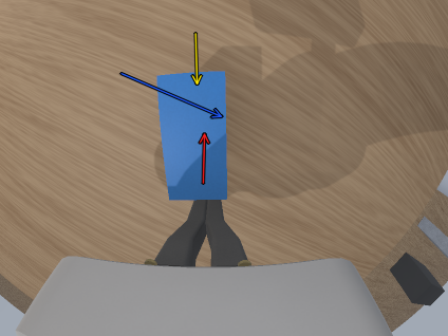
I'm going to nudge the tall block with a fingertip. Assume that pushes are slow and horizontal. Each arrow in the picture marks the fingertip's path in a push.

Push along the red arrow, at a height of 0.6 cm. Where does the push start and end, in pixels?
From (203, 183) to (204, 134)

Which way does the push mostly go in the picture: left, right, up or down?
up

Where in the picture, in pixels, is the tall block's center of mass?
(201, 124)

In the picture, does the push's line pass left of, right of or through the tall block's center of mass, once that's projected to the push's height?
Through it

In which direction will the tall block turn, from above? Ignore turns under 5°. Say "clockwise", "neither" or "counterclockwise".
neither
